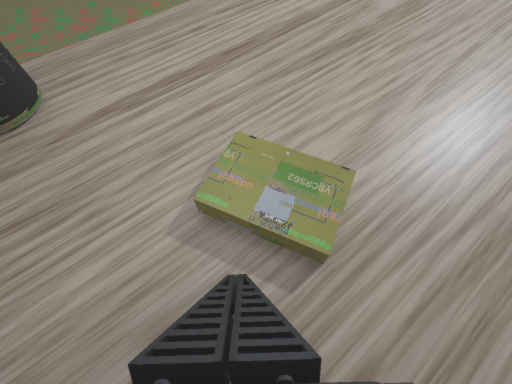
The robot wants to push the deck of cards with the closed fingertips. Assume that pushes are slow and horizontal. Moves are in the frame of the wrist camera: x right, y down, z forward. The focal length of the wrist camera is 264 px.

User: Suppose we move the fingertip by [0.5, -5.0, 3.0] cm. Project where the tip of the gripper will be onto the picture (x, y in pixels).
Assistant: [249, 183]

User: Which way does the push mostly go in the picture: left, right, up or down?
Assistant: up

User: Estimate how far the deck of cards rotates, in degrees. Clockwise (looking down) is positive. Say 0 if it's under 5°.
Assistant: 27
